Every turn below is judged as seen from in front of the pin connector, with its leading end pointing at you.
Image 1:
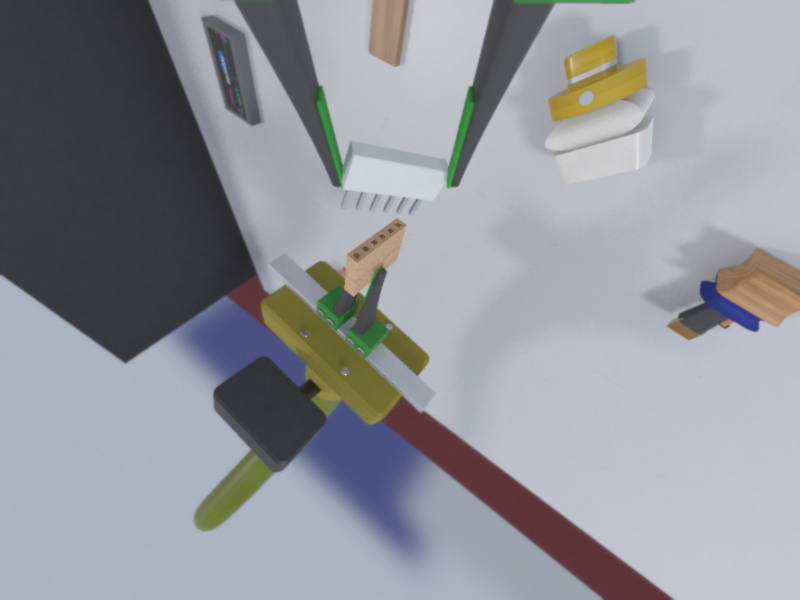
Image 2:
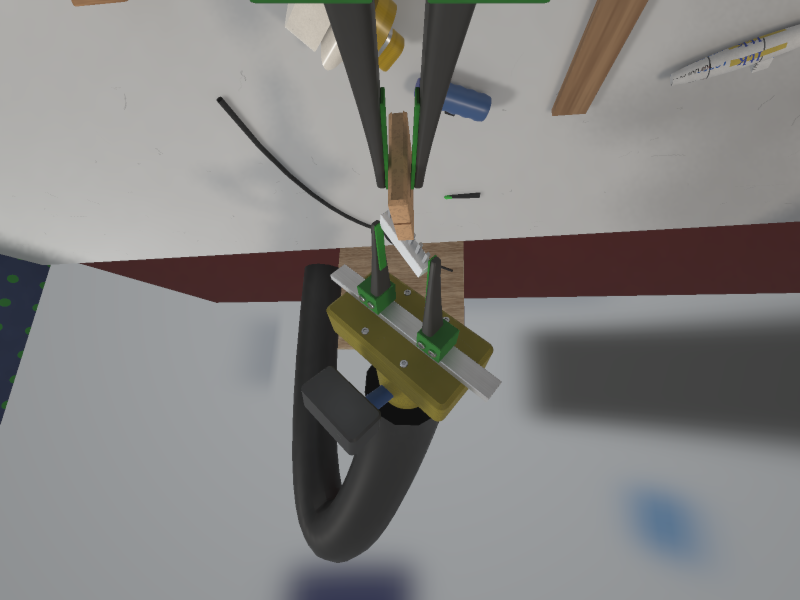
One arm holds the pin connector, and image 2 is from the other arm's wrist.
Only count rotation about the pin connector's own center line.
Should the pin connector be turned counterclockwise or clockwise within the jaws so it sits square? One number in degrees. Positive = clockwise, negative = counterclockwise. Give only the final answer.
-13
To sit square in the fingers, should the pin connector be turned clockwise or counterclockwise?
counterclockwise
